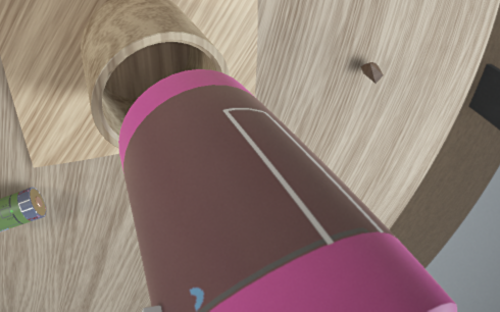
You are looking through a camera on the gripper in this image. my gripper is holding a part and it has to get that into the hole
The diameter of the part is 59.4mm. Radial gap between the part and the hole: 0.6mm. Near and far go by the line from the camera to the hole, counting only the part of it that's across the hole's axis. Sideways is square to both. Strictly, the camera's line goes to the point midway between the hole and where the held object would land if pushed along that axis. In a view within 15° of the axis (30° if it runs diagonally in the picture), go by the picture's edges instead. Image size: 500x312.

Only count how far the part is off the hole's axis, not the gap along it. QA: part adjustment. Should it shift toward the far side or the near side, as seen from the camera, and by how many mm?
Far side, 3.2 mm

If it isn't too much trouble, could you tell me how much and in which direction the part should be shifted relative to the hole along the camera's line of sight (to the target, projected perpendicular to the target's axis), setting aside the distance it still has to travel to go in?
3.2 mm away from the camera

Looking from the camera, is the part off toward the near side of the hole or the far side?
Near side

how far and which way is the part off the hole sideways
3.3 mm right

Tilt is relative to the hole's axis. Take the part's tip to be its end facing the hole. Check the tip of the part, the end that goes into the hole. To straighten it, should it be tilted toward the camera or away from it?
Toward the camera
